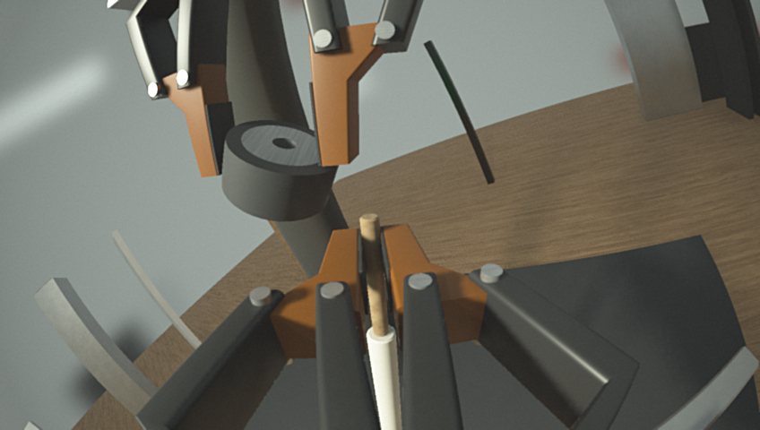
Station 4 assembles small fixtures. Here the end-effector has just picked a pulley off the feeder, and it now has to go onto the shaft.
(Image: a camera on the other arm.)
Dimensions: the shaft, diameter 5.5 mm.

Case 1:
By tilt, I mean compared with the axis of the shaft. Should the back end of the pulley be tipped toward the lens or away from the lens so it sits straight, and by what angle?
Away from the lens, 20°
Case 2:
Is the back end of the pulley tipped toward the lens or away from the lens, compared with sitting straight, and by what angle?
Toward the lens, 20°
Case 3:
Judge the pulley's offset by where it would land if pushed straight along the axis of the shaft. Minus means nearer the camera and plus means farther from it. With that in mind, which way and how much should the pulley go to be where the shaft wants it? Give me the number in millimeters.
-18 mm
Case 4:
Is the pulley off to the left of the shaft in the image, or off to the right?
It's off to the left.
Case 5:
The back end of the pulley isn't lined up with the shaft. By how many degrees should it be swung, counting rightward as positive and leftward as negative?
-20°
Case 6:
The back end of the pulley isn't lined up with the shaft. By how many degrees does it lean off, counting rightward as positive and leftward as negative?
+20°
